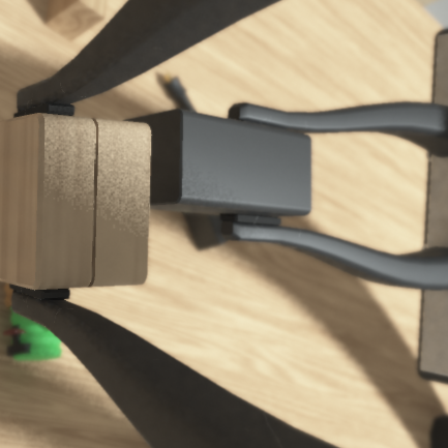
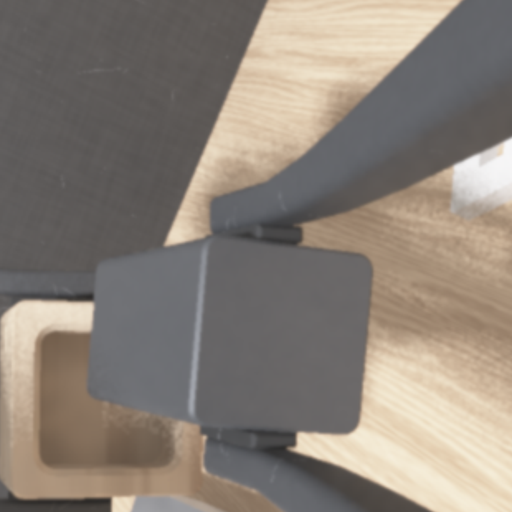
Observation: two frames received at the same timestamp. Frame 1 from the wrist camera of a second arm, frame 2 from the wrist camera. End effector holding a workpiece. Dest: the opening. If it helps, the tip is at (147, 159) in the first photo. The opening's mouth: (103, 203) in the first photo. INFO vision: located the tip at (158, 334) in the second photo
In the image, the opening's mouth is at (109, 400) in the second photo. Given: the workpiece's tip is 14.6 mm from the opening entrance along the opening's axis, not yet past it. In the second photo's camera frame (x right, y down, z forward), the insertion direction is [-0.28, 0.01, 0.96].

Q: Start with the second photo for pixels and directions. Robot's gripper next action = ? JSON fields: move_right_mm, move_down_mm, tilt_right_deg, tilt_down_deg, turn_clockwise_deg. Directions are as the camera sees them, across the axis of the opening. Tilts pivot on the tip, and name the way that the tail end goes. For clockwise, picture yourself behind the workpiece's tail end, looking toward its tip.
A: {"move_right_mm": -4.7, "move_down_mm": 9.9, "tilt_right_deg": -5, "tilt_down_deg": -3, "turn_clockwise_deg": -4}
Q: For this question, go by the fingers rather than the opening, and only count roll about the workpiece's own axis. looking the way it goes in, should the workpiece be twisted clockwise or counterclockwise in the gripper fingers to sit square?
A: counterclockwise
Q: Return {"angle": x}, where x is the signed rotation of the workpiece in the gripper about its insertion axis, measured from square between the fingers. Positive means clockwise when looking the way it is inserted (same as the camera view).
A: {"angle": 4}
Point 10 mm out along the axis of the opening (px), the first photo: (142, 204)
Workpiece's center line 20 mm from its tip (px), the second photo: (204, 335)
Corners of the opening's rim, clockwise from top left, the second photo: (41, 329), (177, 332), (176, 468), (39, 469)
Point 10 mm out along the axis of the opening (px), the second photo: (121, 401)
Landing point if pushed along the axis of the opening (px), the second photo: (139, 338)
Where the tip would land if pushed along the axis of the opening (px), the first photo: (92, 155)
